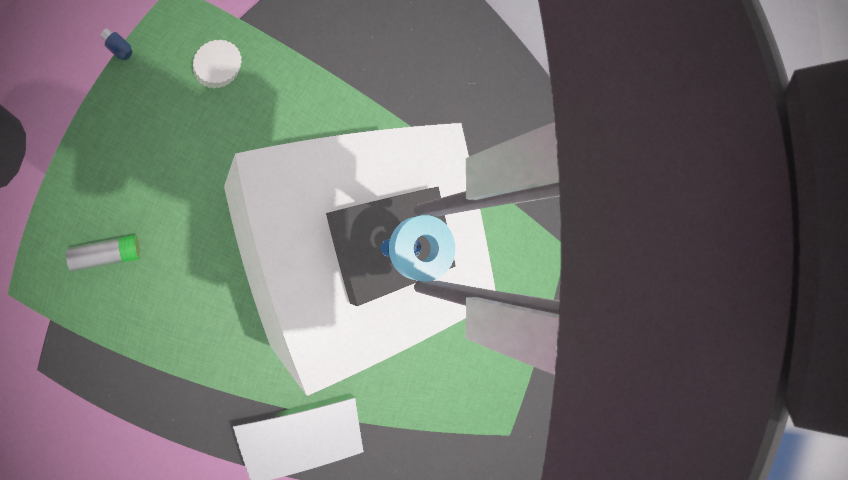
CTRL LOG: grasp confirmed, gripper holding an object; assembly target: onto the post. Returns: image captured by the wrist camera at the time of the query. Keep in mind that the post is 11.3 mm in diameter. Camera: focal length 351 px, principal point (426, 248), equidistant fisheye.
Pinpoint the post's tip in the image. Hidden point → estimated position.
(413, 248)

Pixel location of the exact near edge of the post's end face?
(405, 248)

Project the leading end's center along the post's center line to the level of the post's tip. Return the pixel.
(413, 248)

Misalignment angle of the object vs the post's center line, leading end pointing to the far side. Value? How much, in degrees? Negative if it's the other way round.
+11

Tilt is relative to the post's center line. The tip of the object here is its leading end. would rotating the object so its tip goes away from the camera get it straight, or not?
no

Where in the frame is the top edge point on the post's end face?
(413, 238)

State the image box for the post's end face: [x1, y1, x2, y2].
[405, 238, 421, 257]

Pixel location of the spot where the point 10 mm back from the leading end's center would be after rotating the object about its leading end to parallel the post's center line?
(429, 248)

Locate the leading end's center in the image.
(418, 248)

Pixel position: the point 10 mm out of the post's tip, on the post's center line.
(423, 248)

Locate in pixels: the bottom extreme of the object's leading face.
(418, 279)

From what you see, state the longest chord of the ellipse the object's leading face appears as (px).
63 px

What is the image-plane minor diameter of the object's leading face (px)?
57 px

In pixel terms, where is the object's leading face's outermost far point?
(446, 248)

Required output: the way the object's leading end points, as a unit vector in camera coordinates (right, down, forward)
[-0.42, 0.00, 0.91]

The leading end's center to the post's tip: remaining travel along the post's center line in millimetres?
5.6 mm

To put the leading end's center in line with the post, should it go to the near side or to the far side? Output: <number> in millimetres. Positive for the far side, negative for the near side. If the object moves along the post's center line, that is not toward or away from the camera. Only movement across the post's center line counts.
0.0

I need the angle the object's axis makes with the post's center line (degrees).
11 deg
